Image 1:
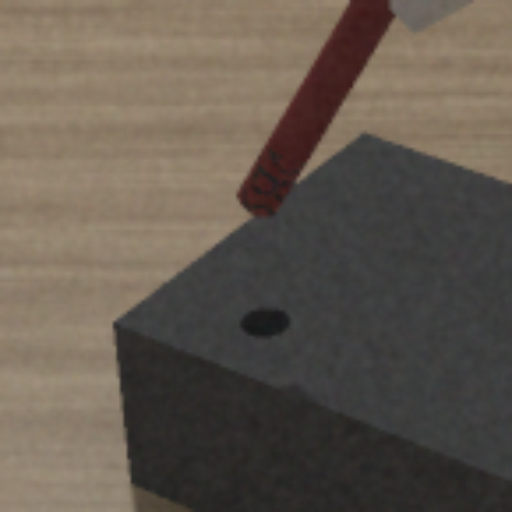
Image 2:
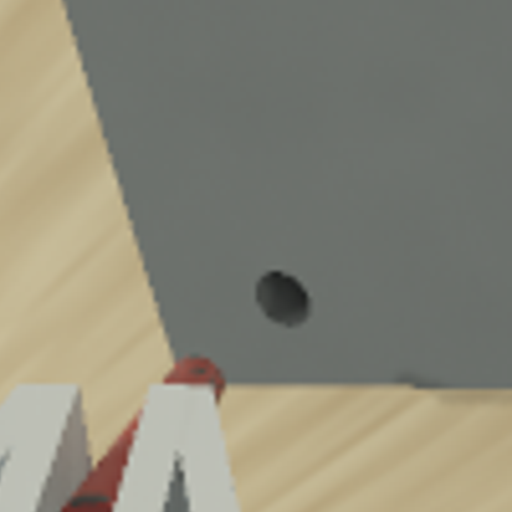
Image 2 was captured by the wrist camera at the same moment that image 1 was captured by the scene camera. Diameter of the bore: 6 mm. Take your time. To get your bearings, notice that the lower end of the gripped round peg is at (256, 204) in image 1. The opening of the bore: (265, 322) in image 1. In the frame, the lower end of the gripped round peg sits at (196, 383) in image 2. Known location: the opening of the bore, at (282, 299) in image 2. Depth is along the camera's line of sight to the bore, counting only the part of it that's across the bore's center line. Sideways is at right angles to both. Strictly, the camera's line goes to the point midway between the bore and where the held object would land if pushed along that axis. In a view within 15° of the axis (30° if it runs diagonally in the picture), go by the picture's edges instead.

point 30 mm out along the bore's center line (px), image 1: (248, 106)
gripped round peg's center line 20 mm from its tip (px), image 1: (332, 76)
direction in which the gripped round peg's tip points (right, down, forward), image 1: [-0.45, 0.71, 0.54]
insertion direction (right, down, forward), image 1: [0.04, 0.82, 0.56]
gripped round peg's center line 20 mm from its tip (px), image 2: (159, 436)
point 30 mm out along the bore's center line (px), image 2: (120, 461)
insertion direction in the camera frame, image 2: [0.40, -0.45, 0.80]
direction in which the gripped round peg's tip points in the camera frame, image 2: [0.03, -0.15, 0.99]
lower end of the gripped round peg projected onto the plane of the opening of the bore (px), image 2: (282, 298)
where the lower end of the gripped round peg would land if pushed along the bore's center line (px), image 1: (265, 322)
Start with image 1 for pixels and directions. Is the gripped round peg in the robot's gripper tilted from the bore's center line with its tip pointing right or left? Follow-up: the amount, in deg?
left, 29°
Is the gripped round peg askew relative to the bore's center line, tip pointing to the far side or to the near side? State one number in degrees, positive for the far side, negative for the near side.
5
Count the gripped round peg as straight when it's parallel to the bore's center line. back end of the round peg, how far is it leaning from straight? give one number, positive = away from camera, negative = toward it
-5°
